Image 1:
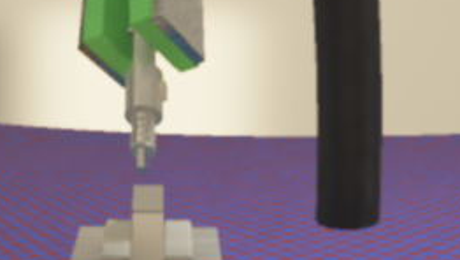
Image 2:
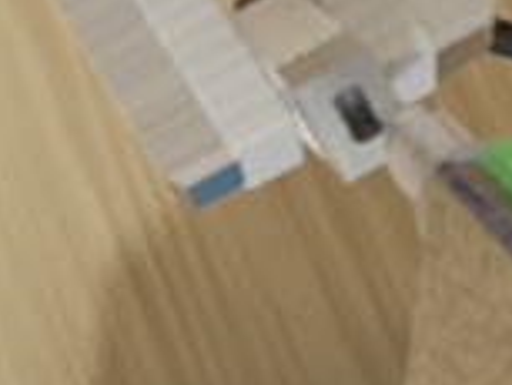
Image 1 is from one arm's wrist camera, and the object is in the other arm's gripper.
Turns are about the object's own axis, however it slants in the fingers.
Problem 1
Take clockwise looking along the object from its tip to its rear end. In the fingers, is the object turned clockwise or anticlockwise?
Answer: clockwise

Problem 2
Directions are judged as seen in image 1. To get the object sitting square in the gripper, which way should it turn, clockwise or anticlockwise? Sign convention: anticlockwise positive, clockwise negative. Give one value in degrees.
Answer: +24

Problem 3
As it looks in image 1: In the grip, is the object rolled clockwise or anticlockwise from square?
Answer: clockwise

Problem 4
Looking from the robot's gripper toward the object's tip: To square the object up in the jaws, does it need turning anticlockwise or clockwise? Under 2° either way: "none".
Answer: clockwise
